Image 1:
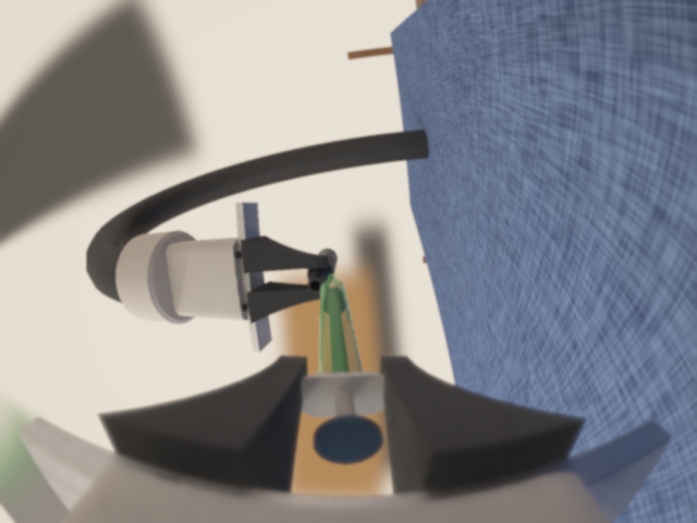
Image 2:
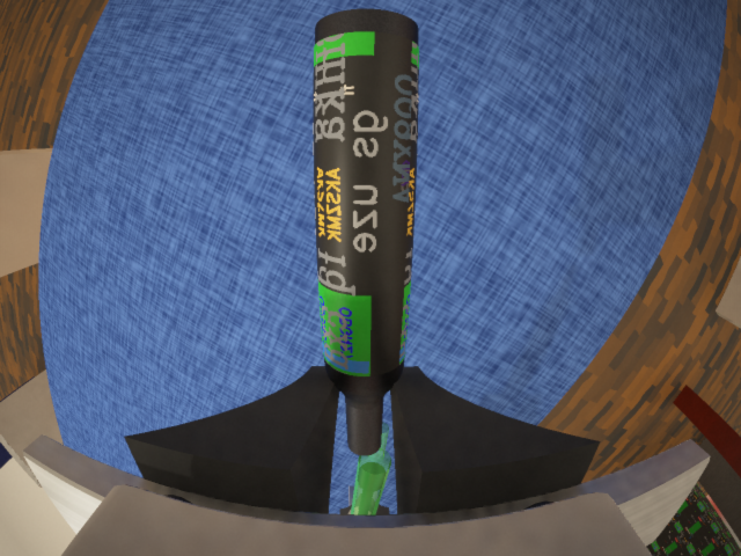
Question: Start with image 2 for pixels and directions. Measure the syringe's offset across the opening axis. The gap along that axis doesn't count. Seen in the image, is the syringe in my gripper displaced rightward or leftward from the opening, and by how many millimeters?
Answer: Rightward, 4.9 mm
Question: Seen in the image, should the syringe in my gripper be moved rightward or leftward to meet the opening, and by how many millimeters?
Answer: Leftward, 4.9 mm
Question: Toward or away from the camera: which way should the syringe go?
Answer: Toward the camera
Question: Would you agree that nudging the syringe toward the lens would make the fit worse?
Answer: No
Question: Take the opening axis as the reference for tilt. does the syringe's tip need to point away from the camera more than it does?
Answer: yes
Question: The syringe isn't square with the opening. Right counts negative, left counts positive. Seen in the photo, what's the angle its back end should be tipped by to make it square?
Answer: -5°
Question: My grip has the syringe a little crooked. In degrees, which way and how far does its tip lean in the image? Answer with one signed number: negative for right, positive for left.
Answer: -5°
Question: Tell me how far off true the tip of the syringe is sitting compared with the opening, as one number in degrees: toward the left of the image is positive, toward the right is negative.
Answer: -5°
